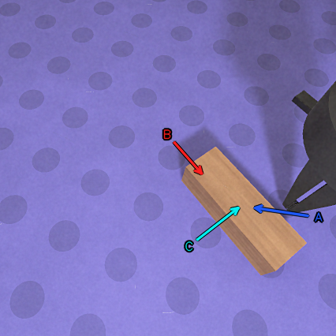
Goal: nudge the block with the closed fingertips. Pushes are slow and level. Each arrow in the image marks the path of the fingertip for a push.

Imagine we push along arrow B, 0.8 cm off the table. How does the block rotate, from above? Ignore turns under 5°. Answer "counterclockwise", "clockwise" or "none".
none
